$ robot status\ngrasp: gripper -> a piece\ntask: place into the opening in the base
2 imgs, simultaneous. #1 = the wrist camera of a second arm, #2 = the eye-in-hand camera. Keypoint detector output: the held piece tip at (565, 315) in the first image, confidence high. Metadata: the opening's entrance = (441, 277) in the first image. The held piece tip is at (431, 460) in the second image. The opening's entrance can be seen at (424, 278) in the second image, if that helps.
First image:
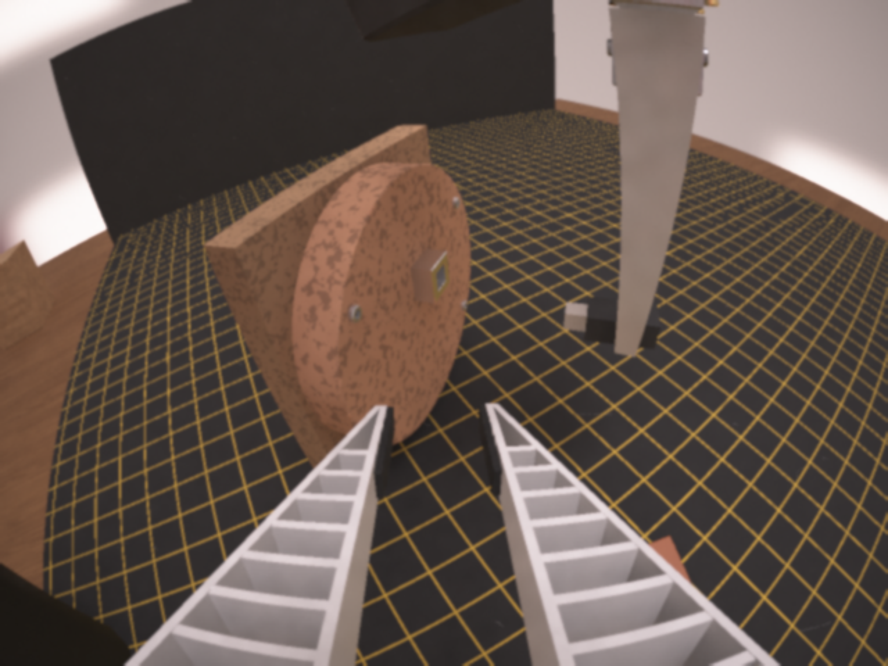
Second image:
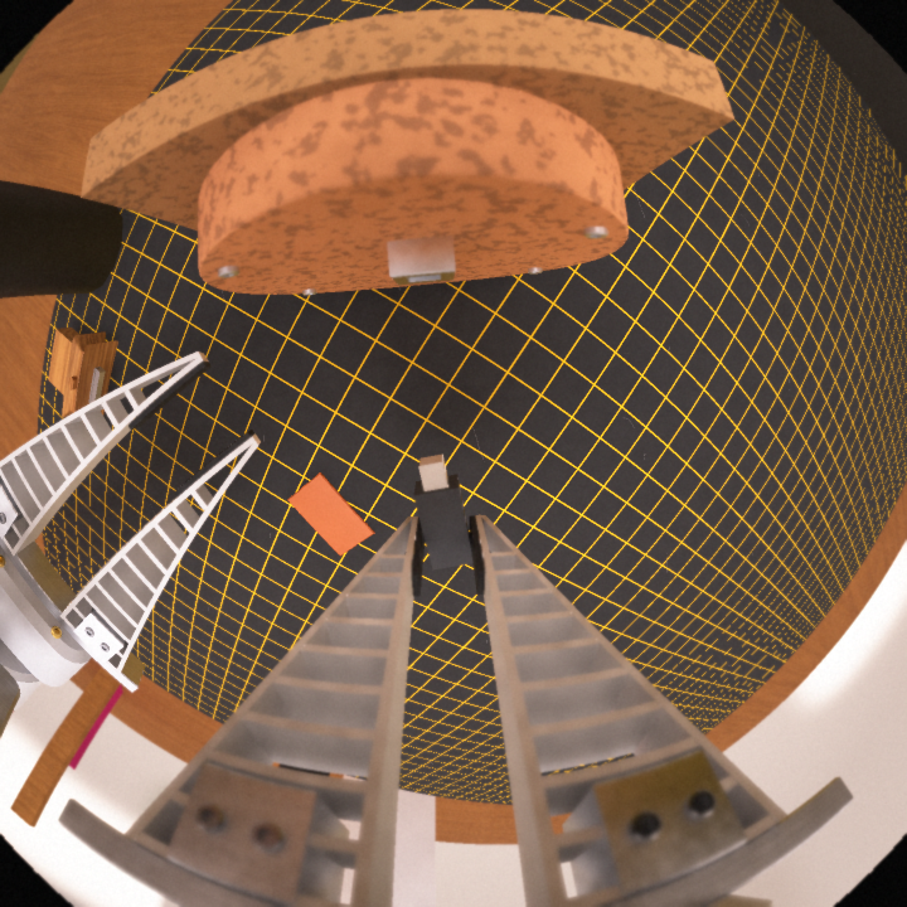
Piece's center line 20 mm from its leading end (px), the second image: (443, 518)
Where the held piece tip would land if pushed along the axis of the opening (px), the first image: (439, 293)
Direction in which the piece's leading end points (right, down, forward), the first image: [-0.95, -0.12, 0.27]
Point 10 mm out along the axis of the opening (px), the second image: (427, 316)
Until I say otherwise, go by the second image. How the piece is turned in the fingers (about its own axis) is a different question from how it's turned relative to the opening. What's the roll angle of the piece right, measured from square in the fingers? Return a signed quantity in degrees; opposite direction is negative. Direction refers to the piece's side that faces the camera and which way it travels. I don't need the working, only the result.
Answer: 0
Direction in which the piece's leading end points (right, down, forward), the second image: [-0.18, -0.93, -0.32]
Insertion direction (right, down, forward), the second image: [-0.08, -0.94, -0.32]
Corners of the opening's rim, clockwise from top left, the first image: (444, 263), (446, 280), (438, 291), (436, 273)
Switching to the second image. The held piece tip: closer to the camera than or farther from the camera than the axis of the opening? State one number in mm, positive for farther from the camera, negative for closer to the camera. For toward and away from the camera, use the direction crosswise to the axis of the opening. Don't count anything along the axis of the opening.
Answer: 6.3
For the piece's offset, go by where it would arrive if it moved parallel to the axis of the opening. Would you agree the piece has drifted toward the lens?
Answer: No
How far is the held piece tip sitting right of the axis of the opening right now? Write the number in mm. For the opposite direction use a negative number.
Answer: -2.6
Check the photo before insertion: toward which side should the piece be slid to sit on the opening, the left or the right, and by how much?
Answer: The right, 2.6 mm
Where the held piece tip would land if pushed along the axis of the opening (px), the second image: (414, 282)
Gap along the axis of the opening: 51.0 mm
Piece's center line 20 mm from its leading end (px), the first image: (617, 321)
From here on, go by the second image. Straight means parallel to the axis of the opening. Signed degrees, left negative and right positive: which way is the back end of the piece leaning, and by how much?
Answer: +6°
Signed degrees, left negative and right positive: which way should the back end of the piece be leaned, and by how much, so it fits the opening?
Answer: -6°
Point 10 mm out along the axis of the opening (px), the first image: (464, 280)
